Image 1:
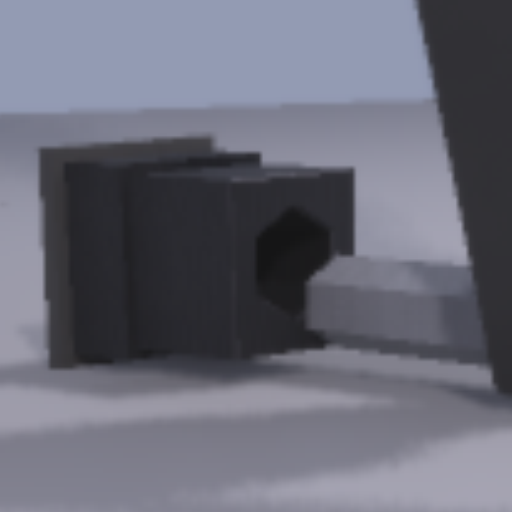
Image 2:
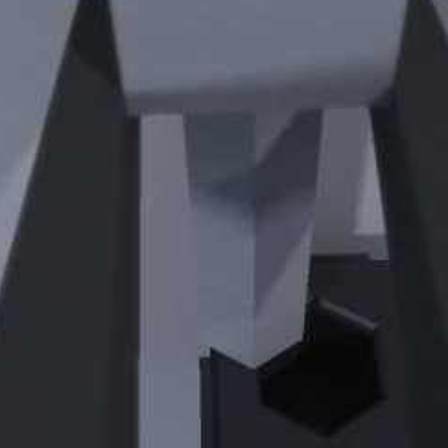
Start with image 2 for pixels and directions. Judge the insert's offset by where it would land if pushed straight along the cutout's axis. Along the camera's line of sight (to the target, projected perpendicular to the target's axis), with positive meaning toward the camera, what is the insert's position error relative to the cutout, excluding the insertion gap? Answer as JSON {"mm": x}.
{"mm": -7}

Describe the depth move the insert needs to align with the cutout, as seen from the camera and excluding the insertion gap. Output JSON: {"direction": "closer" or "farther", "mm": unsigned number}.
{"direction": "closer", "mm": 7}

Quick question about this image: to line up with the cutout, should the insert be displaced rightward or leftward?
It should be displaced rightward.

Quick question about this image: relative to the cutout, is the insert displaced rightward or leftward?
It's displaced leftward.
